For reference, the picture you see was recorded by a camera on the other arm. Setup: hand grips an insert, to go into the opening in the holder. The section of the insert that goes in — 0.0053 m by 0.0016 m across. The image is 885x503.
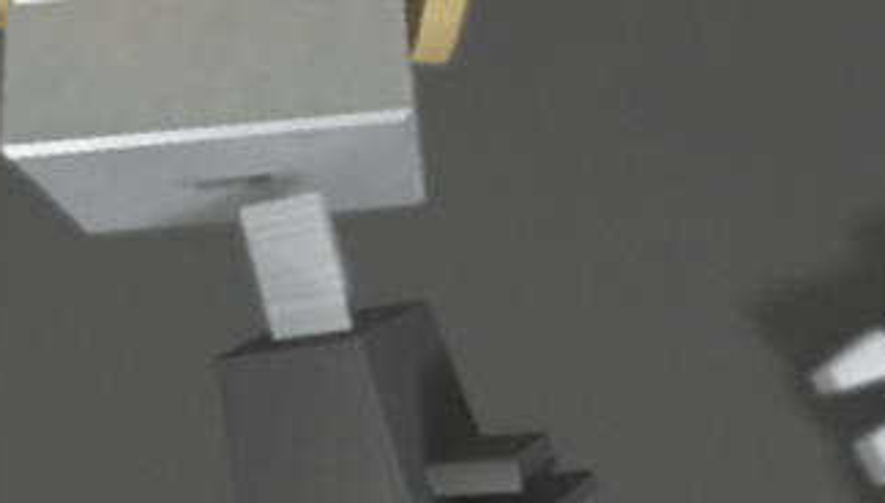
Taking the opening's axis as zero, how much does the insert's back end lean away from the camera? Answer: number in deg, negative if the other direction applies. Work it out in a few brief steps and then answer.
If it were straight, the insert would be seen about 75° from end-on
It's seen about 94° from end-on
Its back end leans 94 - 75 = 19° away from the camera, so its tip points towards the camera
=> 19
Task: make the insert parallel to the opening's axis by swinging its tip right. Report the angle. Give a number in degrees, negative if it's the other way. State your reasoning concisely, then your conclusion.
Tip at (284, 197)
10 mm back along its center line: (338, 394)
If it were straight, that would be at (295, 405)
The difference has a component of 45.4 px right
At about 20.37 px/mm, that's 45.4 / 20.37 = 2.2 mm
Its back end leans asin(2.2 / 10) = 13° that way, so its tip points left
=> 13
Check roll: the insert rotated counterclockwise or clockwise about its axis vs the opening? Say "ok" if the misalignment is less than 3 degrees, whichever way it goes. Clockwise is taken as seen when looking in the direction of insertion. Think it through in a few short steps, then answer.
Across its tip, its midline runs from (248, 205) to (322, 188)
Matched to the opening, that would run from (236, 211) to (332, 183)
So it's rolled about 37° counterclockwise
=> counterclockwise
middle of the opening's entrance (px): (230, 182)
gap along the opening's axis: 0.9 mm
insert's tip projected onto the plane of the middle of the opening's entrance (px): (283, 179)
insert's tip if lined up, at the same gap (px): (231, 200)
